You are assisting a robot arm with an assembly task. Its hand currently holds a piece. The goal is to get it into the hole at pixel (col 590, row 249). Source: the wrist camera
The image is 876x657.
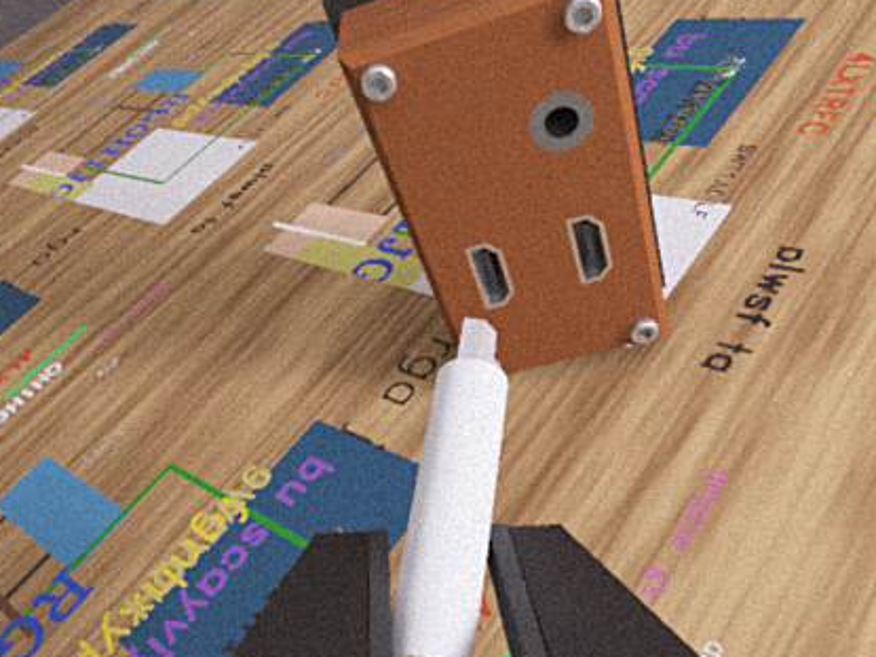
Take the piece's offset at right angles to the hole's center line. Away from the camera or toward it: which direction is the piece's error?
Toward the camera.
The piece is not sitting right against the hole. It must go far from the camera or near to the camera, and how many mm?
Far from the camera, by 23 mm.
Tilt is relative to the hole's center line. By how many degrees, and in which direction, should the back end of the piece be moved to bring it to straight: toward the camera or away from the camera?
3°, toward the camera
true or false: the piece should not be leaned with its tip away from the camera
false
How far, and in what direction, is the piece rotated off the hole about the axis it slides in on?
19 degrees clockwise
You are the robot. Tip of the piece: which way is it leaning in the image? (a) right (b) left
a
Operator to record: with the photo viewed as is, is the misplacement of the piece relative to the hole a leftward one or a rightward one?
Leftward
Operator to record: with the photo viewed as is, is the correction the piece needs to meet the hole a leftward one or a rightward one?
Rightward
